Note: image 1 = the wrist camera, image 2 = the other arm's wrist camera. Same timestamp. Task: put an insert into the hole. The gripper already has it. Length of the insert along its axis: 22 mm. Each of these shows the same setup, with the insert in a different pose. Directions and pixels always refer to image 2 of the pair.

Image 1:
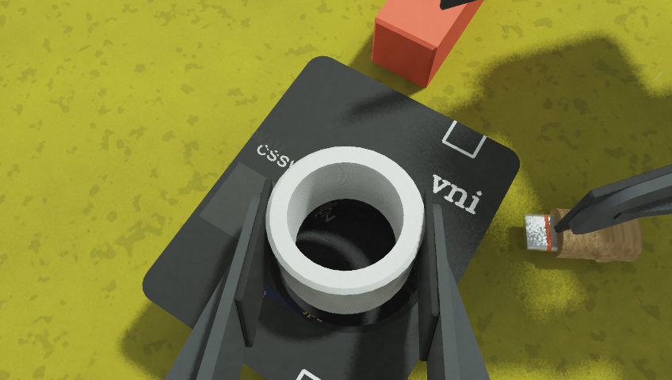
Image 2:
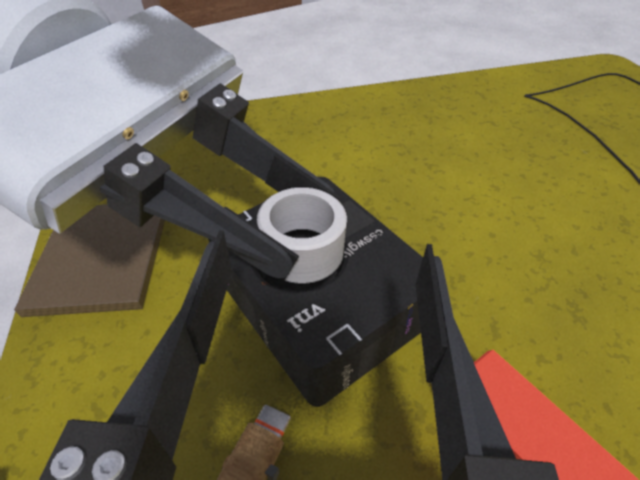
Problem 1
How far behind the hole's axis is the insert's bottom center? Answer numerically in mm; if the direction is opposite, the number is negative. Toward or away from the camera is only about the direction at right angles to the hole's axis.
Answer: 1.0

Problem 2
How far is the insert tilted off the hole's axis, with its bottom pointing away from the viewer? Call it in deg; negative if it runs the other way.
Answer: 0

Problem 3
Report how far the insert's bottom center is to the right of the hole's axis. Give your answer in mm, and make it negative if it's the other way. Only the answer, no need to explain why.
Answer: 1.3

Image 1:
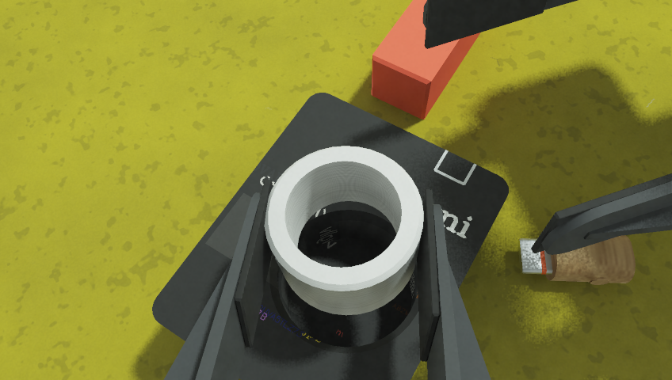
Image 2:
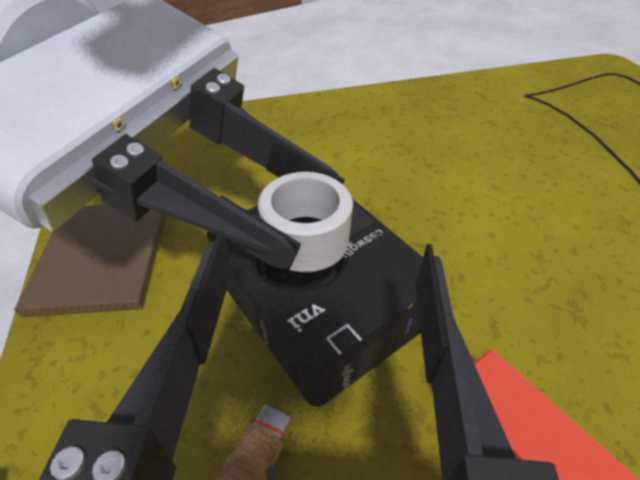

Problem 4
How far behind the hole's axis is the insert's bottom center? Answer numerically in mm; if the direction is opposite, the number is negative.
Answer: -2.0

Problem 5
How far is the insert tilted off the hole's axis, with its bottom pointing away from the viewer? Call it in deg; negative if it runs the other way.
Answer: -1

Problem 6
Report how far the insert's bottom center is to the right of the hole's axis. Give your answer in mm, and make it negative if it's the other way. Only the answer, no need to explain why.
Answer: 3.1

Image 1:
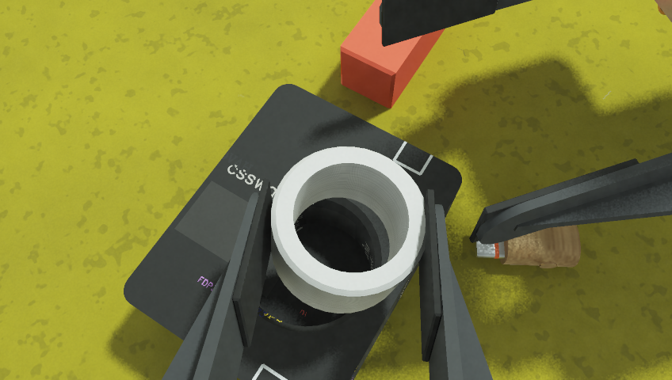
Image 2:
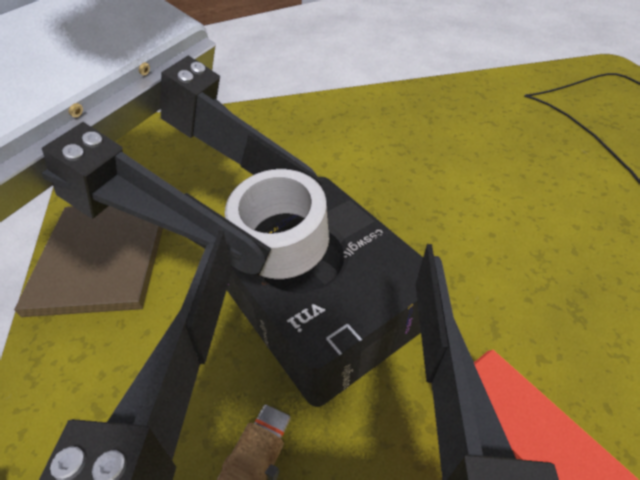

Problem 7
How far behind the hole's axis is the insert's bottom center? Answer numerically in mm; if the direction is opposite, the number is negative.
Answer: -8.1

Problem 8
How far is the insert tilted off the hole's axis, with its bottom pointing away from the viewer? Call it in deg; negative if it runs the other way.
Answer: 7

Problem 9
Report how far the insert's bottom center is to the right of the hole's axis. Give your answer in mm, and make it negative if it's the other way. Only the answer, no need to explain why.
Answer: -6.5

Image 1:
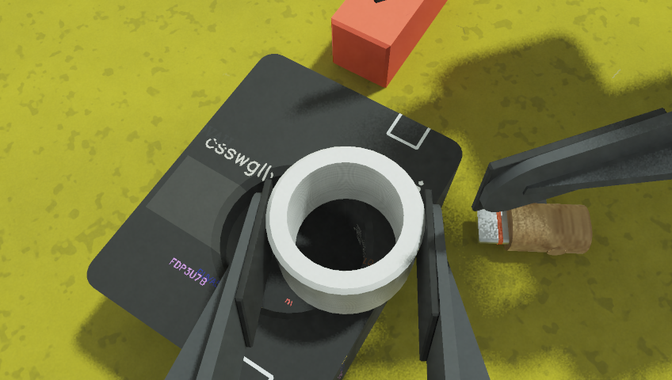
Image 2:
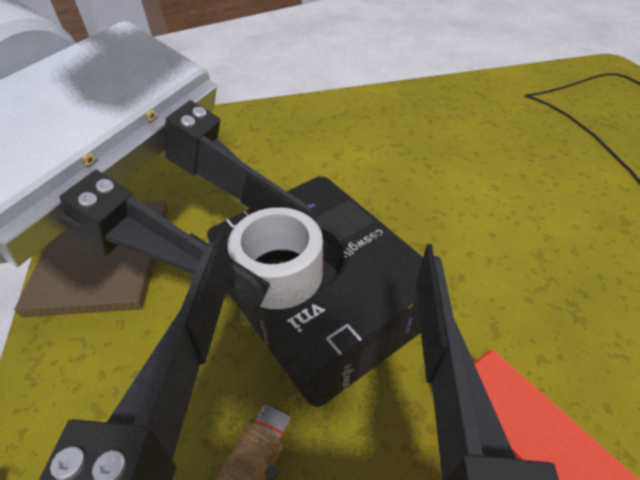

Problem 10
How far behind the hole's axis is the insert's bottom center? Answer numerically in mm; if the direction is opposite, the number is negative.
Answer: -11.5

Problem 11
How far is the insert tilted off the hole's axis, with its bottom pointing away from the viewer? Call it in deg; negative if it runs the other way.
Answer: 0

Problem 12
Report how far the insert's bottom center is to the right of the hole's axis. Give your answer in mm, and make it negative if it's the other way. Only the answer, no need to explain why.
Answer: -9.7

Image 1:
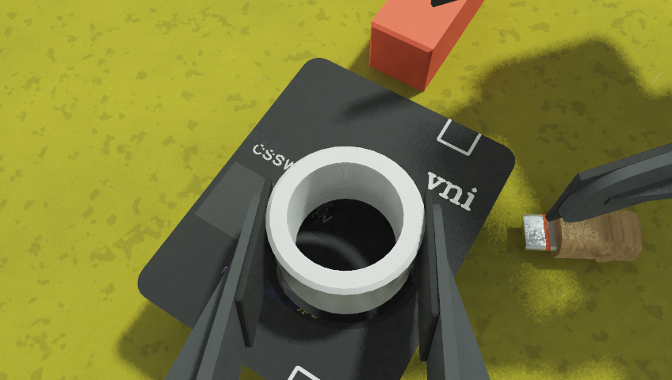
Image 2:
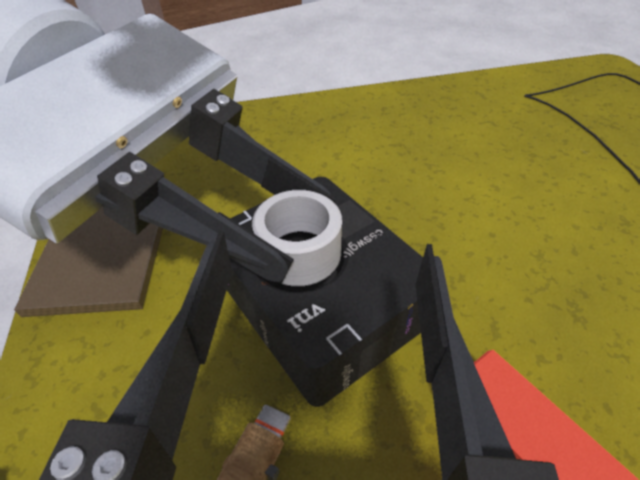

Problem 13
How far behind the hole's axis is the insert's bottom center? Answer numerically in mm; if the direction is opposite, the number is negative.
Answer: 0.0

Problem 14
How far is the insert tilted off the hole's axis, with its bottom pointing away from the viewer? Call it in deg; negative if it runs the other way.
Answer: 0

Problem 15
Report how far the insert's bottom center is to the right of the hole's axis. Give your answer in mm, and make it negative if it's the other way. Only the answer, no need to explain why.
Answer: 0.0
